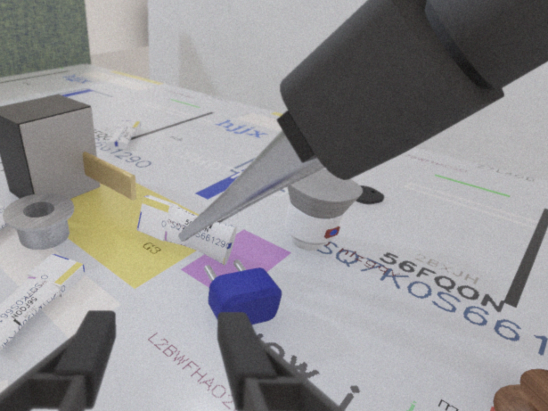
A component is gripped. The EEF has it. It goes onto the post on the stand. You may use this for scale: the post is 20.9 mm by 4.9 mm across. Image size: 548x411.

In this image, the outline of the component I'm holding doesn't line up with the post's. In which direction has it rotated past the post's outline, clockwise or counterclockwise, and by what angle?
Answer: Clockwise, 22°.
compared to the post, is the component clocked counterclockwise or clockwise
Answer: clockwise
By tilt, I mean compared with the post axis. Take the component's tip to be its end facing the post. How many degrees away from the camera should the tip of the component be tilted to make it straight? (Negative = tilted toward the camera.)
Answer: 7°
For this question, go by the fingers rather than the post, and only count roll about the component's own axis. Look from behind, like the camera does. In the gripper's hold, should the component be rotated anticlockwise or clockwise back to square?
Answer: It should be rotated anticlockwise by 14 degrees.
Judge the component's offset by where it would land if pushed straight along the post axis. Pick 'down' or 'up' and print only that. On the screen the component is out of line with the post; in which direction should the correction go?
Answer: up
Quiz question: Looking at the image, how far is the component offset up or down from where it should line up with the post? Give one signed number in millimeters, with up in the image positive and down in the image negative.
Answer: -12.4 mm
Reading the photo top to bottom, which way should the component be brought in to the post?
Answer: Toward the top
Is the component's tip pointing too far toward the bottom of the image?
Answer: Yes
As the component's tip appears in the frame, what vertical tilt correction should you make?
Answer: Tip tilted up
